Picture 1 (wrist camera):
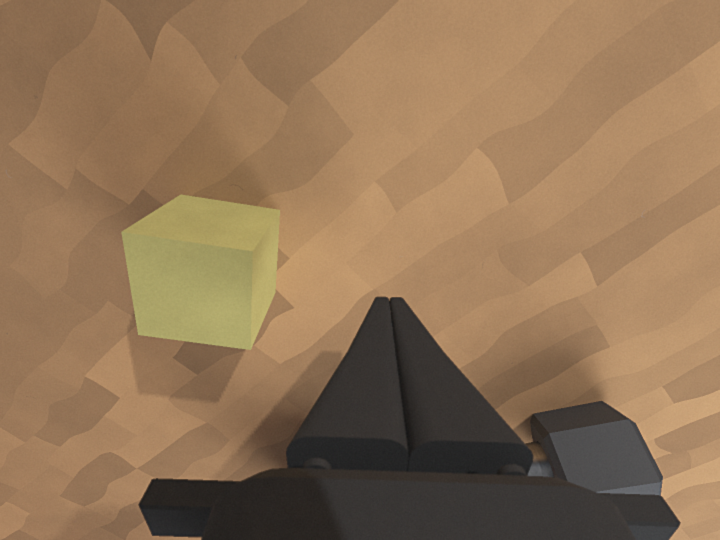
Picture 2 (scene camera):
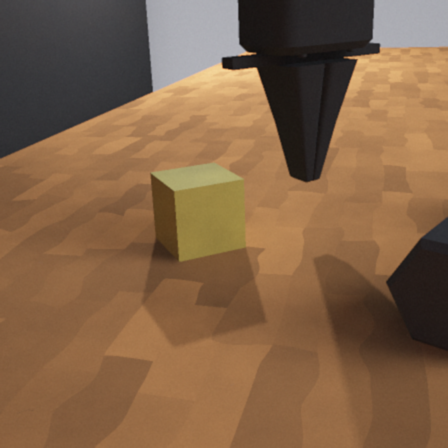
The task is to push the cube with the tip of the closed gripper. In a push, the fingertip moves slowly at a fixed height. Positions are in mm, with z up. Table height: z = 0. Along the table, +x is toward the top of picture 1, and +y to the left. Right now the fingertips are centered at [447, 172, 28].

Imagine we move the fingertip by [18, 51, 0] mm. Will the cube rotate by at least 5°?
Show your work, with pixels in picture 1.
The push goes from [387, 313] to [244, 269].
In picture 1, it goes mostly left.
The center of mass is at [213, 268]. Projected to the push's height, it's at [205, 278].
The push's line passes above the center of mass.
Pushing left, above the center of mass, turns it counterclockwise.
Answer: Yes.
